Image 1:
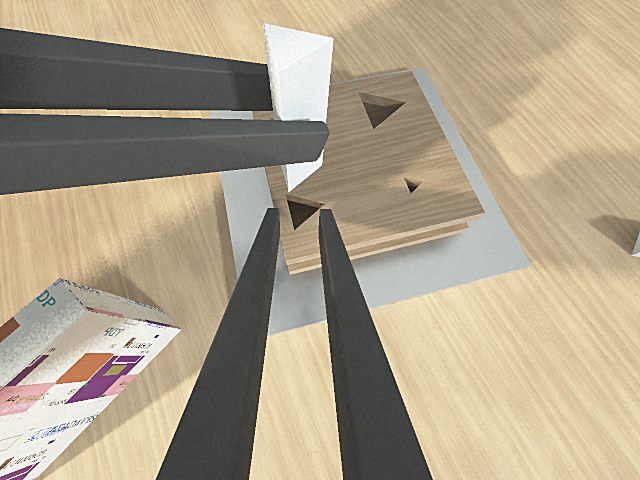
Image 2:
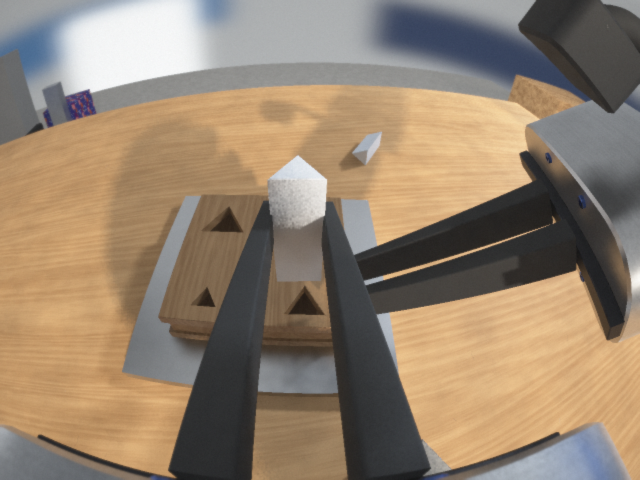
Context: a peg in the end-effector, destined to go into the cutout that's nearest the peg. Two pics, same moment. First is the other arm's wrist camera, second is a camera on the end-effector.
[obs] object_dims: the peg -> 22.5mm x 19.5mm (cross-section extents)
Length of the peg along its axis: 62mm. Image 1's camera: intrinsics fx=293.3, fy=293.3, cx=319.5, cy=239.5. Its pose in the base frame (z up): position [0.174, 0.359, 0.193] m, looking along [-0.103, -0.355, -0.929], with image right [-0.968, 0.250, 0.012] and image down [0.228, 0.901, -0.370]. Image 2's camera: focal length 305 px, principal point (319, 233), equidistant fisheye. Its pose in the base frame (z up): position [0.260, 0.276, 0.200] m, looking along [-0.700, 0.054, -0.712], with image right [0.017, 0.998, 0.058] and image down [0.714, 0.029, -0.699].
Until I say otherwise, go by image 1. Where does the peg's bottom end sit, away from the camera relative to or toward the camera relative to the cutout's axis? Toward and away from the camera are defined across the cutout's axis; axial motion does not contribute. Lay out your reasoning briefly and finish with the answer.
Image 1: tip at (296, 170), cutout at (301, 208)
Image 2: tip at (299, 272), cutout at (304, 304)
Let g be the gap along the axis, d the offset away from image 1's camera, and s the offset to the right in image 1
s ≈ -0.7 mm
In image 1 it looks 18.4 mm out along the axis: 0.47 g + 0.88 d = 18.4
In image 2 it looks -3.4 mm across the axis (right is positive): -0.99 d + 0.12 s = -3.4
Solving: g = 32.9 mm, d = 3.3 mm
Answer: Away
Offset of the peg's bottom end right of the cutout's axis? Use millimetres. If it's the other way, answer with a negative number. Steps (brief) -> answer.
Tip at (296, 170), cutout at (301, 208)
Gap along the axis ≈ 33.0 mm
Pushed straight in, it lands at (299, 203)
Its miss has a component of 1.1 px left
Scale that way ≈ 1.7 px/mm
Offset = 1.1 / 1.7 = 0.6 mm
Answer: -0.6
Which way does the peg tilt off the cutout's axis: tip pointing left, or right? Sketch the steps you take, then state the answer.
Tip at (296, 170)
50 mm back along its center line: (293, 77)
If it were straight, that would be at (286, 81)
The difference has a component of 6.4 px right
At about 3.03 px/mm, that's 6.4 / 3.03 = 2.1 mm
Its upper end leans asin(2.1 / 50) = 2° that way, so its tip points left
Answer: Left
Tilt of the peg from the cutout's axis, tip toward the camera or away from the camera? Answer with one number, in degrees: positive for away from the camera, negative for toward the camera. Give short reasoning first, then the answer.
If it were straight, the peg would be seen about 35° from end-on
It's seen about 37° from end-on
Its upper end leans 37 - 35 = 2° away from the camera, so its tip points toward the camera
Answer: -2
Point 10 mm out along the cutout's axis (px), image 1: (300, 200)
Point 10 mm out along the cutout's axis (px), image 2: (304, 295)
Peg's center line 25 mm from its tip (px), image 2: (298, 237)
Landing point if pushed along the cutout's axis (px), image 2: (298, 304)
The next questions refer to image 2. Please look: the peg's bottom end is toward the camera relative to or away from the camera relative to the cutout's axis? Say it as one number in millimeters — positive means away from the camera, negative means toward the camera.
-0.2
